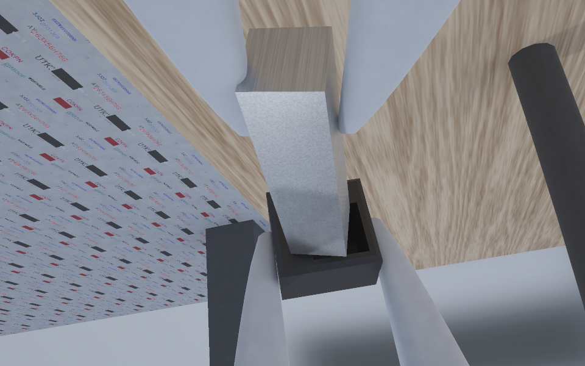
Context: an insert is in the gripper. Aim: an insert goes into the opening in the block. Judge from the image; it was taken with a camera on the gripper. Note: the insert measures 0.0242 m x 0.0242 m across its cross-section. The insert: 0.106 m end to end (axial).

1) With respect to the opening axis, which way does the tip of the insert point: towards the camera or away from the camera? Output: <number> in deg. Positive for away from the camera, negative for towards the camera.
1

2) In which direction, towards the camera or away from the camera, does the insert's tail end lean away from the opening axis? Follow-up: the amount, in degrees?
towards, 1°

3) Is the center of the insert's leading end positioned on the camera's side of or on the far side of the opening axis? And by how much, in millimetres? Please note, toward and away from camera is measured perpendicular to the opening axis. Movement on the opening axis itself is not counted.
camera's side, 2 mm

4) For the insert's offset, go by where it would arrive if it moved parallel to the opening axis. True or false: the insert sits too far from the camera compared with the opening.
False

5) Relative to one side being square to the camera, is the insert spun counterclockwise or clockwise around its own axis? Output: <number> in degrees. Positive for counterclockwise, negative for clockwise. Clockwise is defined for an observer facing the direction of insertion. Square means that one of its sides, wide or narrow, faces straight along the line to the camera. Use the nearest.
-16

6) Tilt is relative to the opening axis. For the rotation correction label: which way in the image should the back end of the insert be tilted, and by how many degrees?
Right, 7°

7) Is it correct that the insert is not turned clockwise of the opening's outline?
No

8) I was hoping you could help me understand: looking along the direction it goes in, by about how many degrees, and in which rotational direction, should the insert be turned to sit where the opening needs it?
16° counterclockwise

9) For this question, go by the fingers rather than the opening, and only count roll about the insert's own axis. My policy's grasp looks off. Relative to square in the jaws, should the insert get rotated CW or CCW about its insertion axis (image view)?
CCW

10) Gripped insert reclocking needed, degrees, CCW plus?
+7°
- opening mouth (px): (335, 230)
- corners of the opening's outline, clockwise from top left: (303, 210), (356, 202), (369, 250), (313, 259)
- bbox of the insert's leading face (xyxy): [290, 205, 349, 256]
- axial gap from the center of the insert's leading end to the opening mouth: 3 mm
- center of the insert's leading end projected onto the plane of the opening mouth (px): (320, 233)
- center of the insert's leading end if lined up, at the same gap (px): (336, 226)
